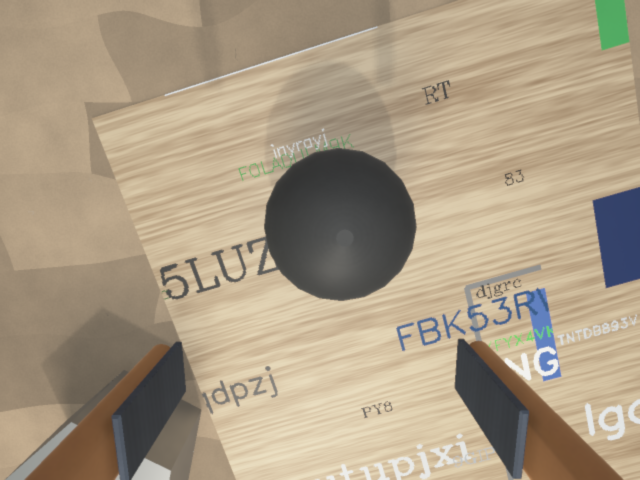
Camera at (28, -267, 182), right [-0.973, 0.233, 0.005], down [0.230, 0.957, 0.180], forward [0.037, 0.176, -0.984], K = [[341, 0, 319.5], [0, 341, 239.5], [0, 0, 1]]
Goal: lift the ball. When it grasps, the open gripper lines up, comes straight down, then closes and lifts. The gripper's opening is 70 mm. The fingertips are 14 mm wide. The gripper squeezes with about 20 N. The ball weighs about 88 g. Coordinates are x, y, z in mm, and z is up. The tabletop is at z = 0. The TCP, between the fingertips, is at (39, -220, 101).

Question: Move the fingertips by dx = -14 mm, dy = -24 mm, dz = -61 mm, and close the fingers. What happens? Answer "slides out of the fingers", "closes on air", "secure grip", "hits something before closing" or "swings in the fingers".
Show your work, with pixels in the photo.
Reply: Open fingertips: (255, 230) and (422, 228)
Their height above the table: 40 mm
Way in: clear.
The fingers overlap it by 25 mm from their tips.
Width at the pads: 62 mm
Once gripped, the pads press on it about 10° from head-on.
Weight: about 88 g
Center of mass: (339, 225), 1 mm horizontally from the middle of where it's gripped
The pads can hold that.
Answer: secure grip
